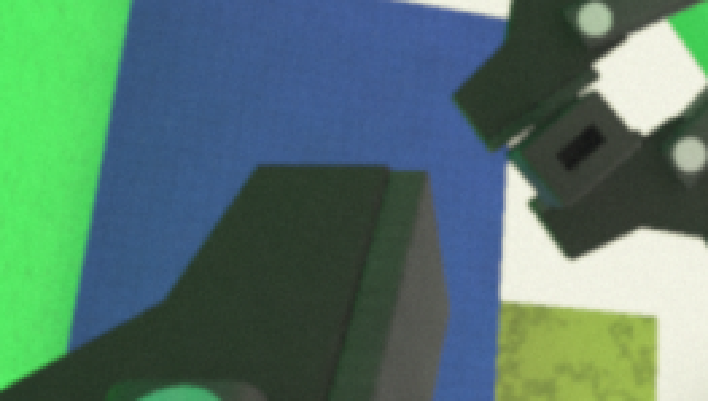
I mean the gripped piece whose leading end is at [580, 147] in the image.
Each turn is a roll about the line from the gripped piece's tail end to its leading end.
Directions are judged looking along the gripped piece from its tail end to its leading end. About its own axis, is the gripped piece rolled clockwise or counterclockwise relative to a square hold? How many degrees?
5 degrees clockwise
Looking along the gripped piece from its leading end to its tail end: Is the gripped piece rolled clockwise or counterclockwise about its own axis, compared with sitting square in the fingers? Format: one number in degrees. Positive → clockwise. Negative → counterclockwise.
-5
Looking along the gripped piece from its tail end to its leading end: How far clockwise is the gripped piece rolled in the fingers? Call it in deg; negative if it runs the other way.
5
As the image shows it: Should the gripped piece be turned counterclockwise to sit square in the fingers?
No
